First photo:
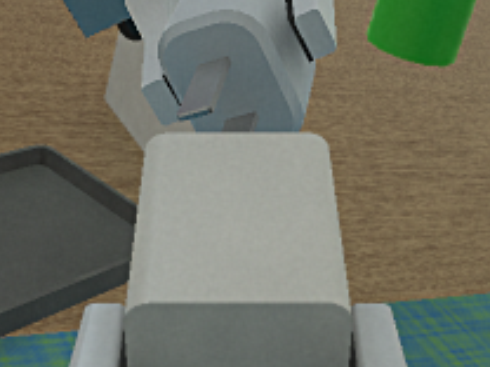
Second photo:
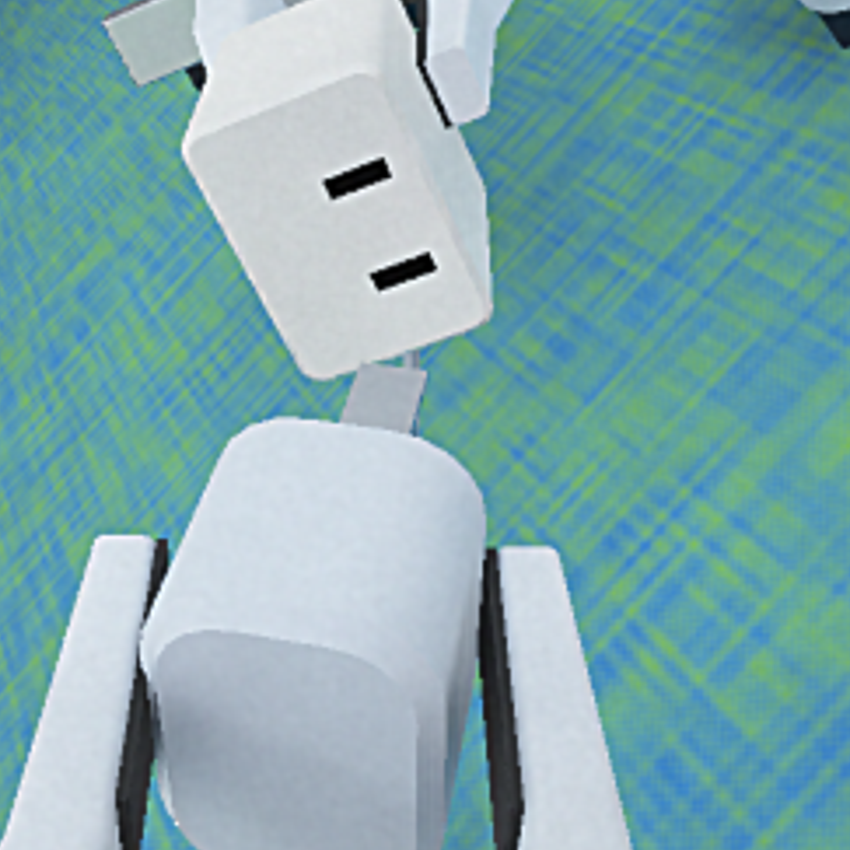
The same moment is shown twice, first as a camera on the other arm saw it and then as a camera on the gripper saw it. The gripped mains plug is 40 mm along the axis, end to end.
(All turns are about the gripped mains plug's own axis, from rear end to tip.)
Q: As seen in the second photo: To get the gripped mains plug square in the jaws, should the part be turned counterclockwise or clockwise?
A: Clockwise
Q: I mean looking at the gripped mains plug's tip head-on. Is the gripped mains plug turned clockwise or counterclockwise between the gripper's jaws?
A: Clockwise
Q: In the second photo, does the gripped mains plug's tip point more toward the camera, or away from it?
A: Away
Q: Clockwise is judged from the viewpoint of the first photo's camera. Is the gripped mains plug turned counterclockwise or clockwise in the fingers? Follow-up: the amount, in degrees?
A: Clockwise, 3°
